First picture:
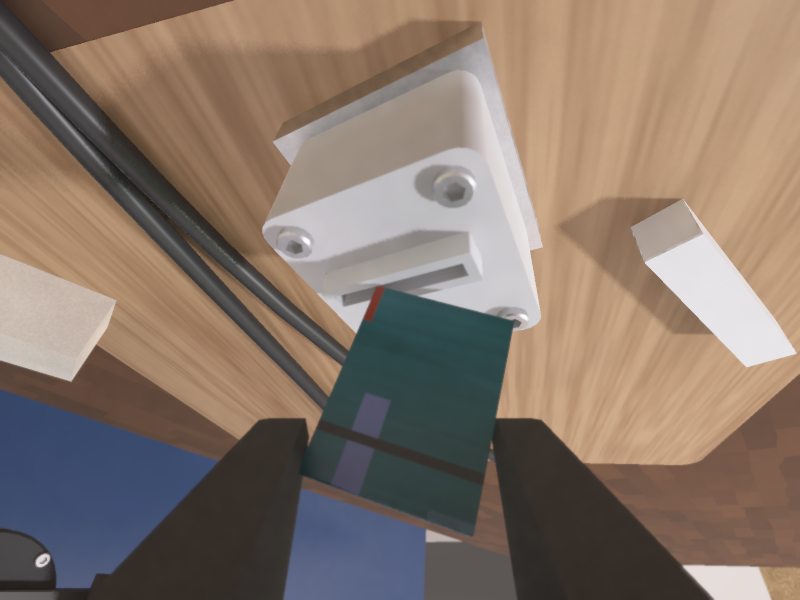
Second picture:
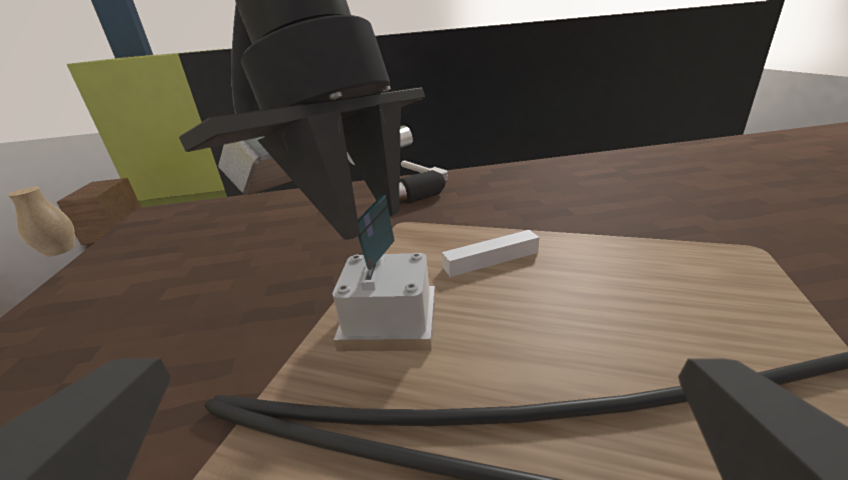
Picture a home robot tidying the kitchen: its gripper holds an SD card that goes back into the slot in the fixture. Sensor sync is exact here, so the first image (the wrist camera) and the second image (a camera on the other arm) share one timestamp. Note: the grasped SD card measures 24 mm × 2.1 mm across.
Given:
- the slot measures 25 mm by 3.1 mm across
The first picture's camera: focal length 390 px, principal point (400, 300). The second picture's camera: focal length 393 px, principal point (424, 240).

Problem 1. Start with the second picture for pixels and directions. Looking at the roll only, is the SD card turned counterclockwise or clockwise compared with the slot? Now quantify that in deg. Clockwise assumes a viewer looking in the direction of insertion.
26° clockwise
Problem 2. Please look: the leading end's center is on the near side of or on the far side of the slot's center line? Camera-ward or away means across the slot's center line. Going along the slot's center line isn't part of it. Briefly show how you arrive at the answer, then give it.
The second picture: leading end at (381, 254), slot at (372, 266)
The first picture: leading end at (443, 305), slot at (397, 287)
Let g be the gap along the axis, d the offset away from the second picture's camera, and s the offset to the right in the second picture
s ≈ 5.7 mm
In the second picture it looks 5.4 mm out along the axis: 0.85 g + 0.52 d - 0.01 s = 5.4
In the first picture it looks 2.2 mm out along the axis: 0.76 g - 0.46 d + 0.45 s = 2.2
Solving: g = 3.0 mm, d = 5.7 mm
=> far side
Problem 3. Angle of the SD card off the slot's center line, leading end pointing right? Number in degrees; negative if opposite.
4
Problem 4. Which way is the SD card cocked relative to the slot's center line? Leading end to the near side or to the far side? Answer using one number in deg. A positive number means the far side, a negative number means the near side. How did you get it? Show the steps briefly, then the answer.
Leading end at (381, 254)
30 mm back along its center line: (371, 211)
If it were straight, that would be at (373, 203)
The difference has a component of 5.7 px to the near side
At about 0.8 px/mm, that's 5.7 / 0.8 = 7.1 mm
Its back end leans asin(7.1 / 30) = 14° that way, so its leading end points to the far side
=> 14
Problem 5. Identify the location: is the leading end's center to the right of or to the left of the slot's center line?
right
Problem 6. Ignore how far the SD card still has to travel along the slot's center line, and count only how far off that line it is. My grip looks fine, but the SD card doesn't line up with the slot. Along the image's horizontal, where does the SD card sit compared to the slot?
To the right of it.
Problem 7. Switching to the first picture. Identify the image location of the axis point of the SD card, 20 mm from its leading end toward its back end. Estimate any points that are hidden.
(408, 416)
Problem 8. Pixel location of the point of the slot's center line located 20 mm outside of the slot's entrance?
(385, 391)
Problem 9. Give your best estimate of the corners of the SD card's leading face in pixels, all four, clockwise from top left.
(377, 284), (514, 320), (511, 326), (377, 291)
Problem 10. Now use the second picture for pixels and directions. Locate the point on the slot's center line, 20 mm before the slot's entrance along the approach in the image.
(366, 233)
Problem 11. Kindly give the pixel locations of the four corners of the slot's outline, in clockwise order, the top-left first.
(373, 254), (379, 254), (371, 279), (364, 280)
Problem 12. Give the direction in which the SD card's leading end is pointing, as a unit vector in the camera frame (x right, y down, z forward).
[0.10, 0.73, 0.68]
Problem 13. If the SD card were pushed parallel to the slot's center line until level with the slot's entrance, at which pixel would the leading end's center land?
(382, 259)
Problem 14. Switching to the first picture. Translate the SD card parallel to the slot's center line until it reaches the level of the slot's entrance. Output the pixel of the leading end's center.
(443, 292)
